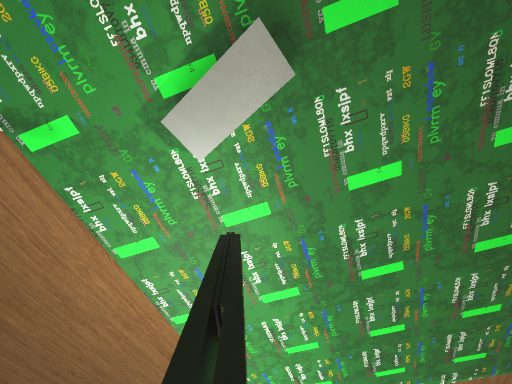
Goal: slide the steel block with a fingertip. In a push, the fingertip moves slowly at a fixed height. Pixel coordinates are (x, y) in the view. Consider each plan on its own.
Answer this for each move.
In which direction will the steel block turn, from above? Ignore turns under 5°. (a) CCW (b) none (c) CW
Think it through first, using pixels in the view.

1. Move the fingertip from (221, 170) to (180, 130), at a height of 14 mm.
Center of mass: (227, 99)
Looking along the push, its line passes 59 mm left of the center of mass.
Pushing on the left turns it clockwise.
Answer: c

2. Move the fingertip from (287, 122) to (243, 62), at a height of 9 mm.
Center of mass: (227, 99)
Looking along the push, its line passes 33 mm right of the center of mass.
Pushing on the right turns it counterclockwise.
Answer: a

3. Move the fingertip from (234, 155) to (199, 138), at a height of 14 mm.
Center of mass: (227, 99)
Looking along the push, its line passes 49 mm left of the center of mass.
Pushing on the left turns it clockwise.
Answer: c

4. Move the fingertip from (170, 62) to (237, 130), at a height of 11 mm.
Center of mass: (227, 99)
Looking along the push, its line passes 15 mm right of the center of mass.
Pushing on the right turns it counterclockwise.
Answer: a

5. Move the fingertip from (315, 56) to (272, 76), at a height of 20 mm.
Center of mass: (227, 99)
Looking along the push, its line passes 1 mm right of the center of mass.
That leaves almost no lever to turn it.
Answer: b

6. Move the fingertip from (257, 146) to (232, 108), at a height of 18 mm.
Center of mass: (227, 99)
The line of the push goes through the center of mass.
That leaves almost no lever to turn it.
Answer: b
